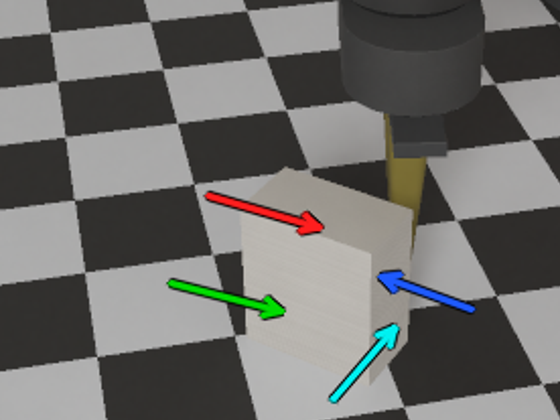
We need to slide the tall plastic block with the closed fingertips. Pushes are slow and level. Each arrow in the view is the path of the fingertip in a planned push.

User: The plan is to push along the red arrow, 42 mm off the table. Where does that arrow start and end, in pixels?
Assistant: From [208, 195] to [318, 227]

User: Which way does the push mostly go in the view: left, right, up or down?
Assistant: right

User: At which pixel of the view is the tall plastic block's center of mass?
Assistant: [326, 276]

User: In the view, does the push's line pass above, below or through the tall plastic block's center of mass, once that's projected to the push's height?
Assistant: Above it

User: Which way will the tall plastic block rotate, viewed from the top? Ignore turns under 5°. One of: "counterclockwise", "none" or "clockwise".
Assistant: clockwise
